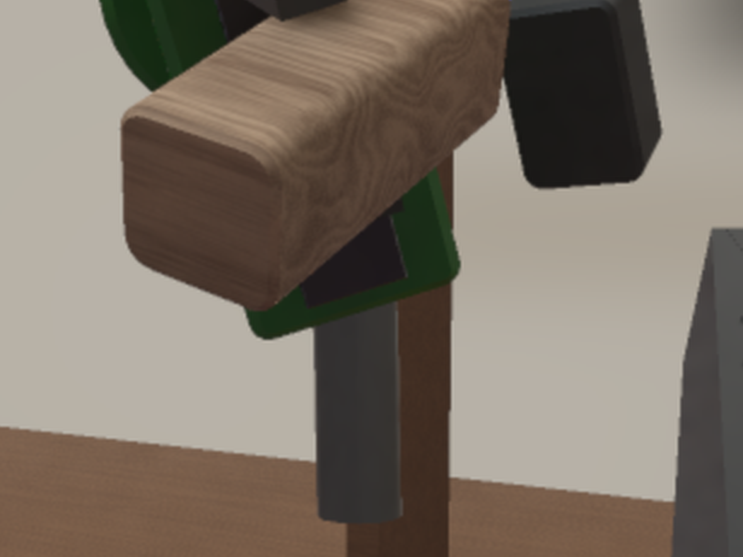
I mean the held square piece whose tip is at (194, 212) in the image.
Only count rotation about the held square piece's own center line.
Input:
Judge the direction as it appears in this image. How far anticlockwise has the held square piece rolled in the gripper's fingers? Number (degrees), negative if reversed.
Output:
-20
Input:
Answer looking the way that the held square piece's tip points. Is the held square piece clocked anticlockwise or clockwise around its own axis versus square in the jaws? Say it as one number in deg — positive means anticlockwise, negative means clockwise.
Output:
20
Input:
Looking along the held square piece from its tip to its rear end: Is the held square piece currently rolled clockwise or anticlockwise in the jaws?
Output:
Clockwise
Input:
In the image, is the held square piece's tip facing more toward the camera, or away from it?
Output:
Toward
